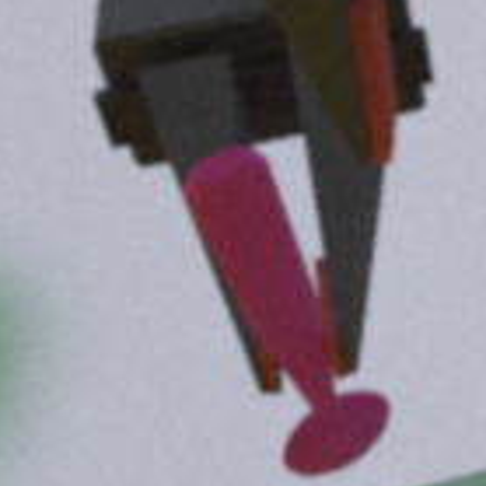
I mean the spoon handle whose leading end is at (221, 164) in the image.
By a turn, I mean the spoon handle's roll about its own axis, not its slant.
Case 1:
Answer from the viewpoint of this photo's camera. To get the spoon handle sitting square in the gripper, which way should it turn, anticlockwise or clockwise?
clockwise
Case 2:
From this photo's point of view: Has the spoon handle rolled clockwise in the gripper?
no
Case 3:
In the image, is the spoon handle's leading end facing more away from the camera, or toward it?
toward
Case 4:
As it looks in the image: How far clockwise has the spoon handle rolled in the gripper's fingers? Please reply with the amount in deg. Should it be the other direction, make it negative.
-18.3
